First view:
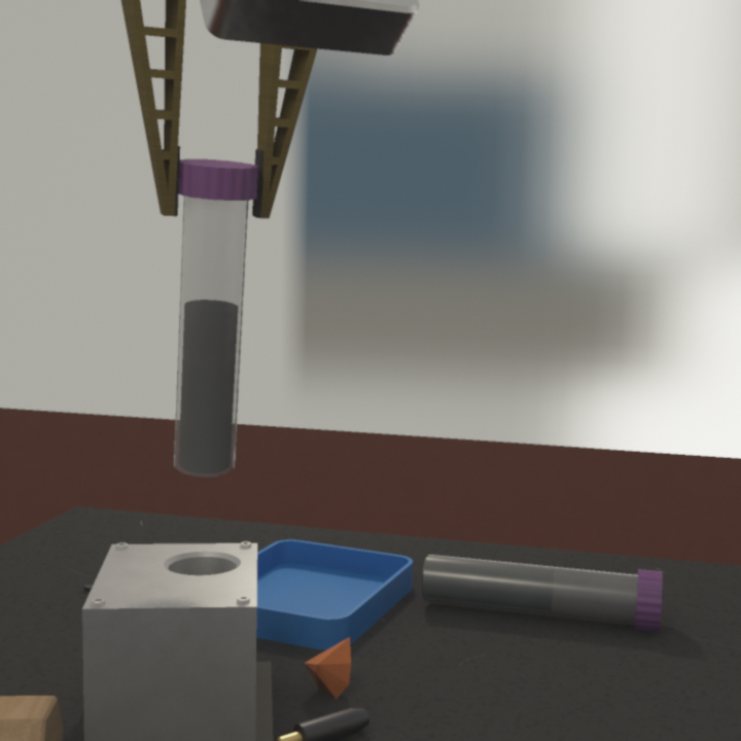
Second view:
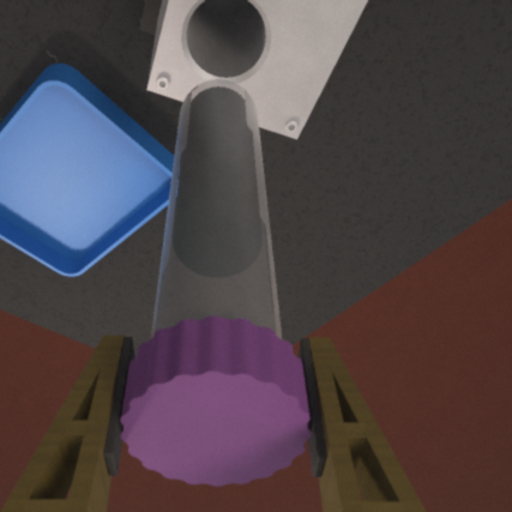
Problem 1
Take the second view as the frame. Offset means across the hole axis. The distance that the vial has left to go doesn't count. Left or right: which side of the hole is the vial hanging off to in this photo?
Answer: left

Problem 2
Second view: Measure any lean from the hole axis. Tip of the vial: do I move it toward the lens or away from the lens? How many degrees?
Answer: Toward the lens, 8.8°

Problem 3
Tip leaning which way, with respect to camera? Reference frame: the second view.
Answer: Away from the camera.

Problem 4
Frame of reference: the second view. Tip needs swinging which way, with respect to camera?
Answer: Toward the camera.

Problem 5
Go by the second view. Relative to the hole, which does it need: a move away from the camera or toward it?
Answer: toward

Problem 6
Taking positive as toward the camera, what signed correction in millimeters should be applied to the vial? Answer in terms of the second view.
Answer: +7 mm
